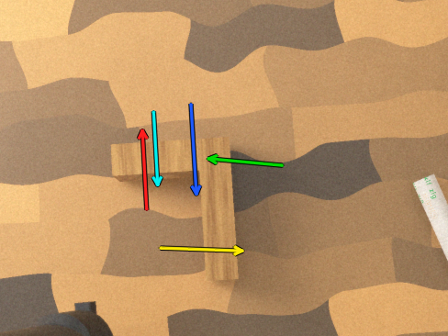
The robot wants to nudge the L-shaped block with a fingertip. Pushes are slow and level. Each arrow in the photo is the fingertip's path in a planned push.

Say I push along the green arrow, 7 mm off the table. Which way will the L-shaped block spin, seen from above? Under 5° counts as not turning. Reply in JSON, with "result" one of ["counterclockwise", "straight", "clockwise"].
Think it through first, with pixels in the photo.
The push goes from (282, 165) to (208, 158).
In the photo, it goes mostly left.
The center of mass is at (195, 191).
The push's line passes above the center of mass.
Pushing left, above the center of mass, turns it counterclockwise.
Answer: {"result": "counterclockwise"}
